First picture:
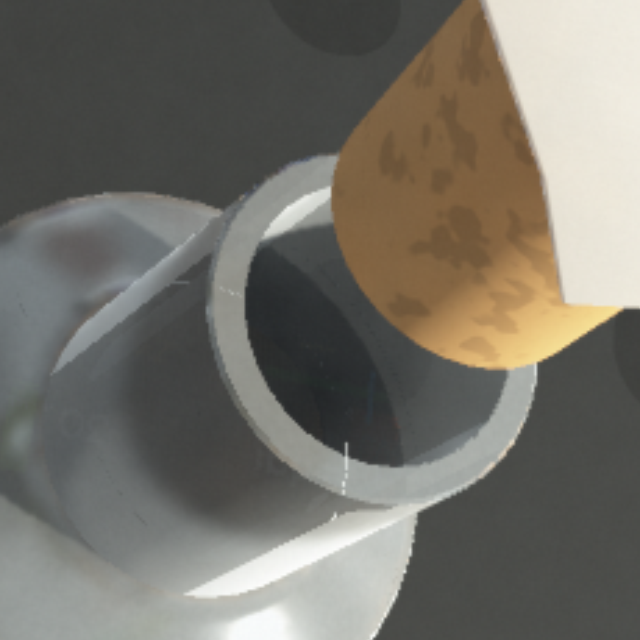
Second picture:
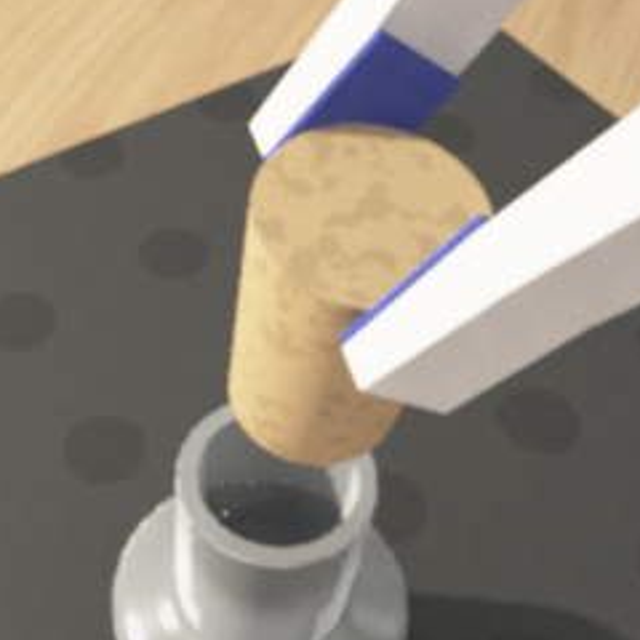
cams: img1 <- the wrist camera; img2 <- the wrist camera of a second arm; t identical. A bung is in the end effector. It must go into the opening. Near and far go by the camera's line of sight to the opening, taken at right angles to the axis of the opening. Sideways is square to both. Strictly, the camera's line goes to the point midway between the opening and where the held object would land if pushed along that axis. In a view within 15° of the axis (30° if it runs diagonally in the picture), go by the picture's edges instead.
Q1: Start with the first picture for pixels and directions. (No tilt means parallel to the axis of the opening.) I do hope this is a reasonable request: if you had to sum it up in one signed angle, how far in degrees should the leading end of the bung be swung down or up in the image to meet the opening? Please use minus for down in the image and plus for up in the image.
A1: +5°

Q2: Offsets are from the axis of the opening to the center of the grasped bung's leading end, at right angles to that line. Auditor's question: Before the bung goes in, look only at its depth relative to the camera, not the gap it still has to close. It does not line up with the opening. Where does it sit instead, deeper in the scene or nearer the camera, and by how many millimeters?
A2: Nearer the camera, 2.7 mm

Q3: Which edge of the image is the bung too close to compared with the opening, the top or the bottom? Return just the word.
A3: top

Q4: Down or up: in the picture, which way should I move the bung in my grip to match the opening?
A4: down
